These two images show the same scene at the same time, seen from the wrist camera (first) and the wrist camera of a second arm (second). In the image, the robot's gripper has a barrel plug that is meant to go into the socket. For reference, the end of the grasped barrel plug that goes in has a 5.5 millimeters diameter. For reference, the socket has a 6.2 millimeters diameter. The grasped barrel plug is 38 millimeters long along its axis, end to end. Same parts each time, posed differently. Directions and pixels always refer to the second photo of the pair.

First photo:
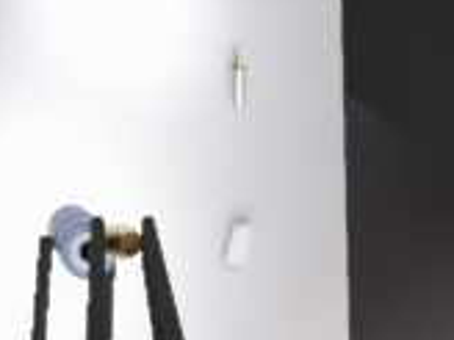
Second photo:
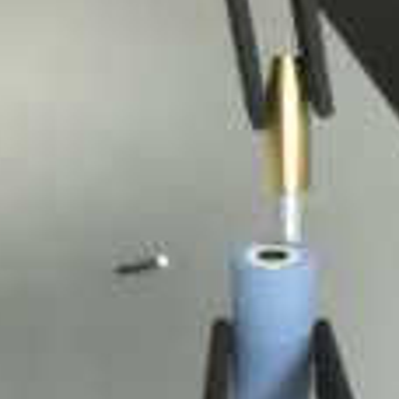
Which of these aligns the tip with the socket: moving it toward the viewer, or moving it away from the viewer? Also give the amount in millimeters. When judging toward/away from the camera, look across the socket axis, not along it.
4 mm toward
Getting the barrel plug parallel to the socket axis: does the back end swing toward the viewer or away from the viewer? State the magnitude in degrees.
10° toward
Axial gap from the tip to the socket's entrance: 1 mm

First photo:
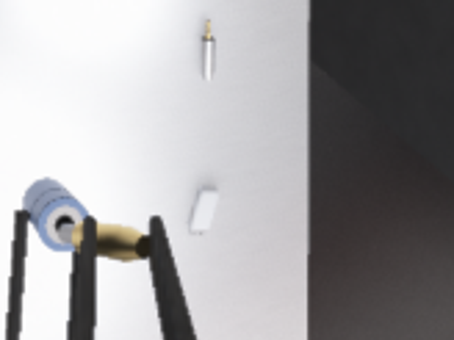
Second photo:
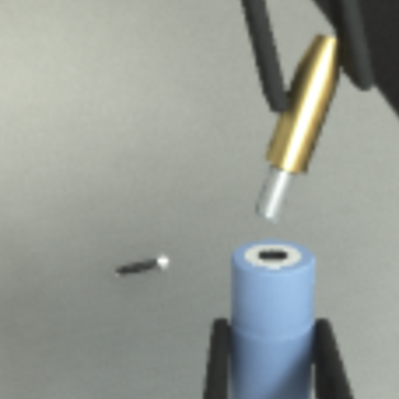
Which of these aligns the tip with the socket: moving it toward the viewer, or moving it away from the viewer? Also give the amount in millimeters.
1 mm away
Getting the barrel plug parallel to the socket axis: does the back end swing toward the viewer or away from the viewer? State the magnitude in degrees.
10° toward
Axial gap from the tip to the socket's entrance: 8 mm

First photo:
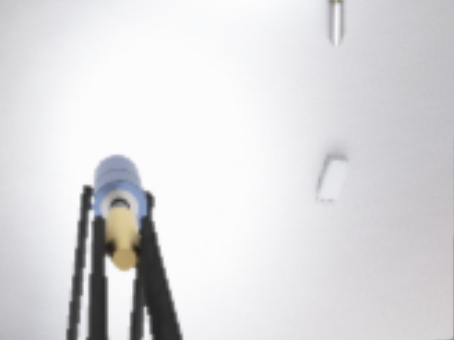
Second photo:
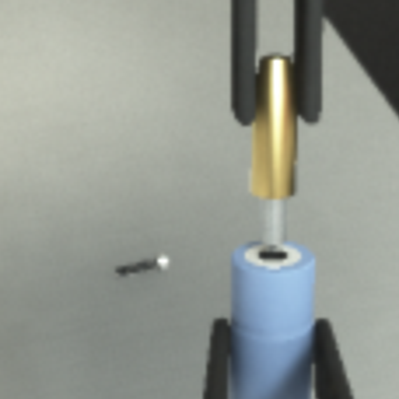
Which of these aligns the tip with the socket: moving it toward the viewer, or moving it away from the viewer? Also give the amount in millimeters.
0 mm
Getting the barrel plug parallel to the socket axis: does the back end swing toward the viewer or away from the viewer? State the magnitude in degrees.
0°
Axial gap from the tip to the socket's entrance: 2 mm

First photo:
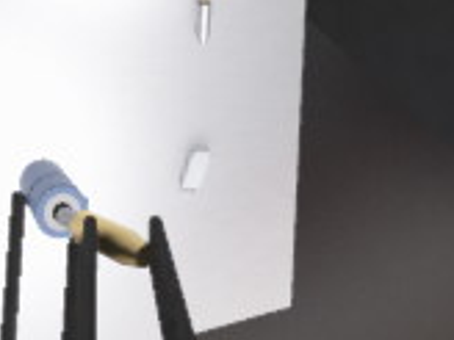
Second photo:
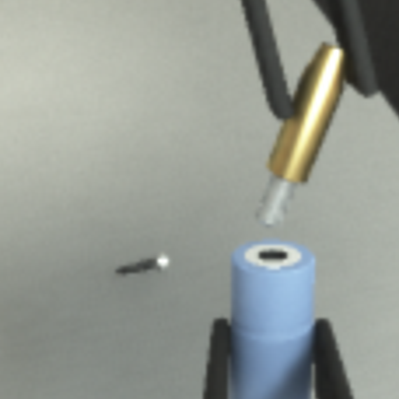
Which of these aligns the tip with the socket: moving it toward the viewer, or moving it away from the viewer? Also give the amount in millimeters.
1 mm toward
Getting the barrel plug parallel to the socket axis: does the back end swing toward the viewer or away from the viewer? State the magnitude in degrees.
3° toward
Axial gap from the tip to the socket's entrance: 6 mm
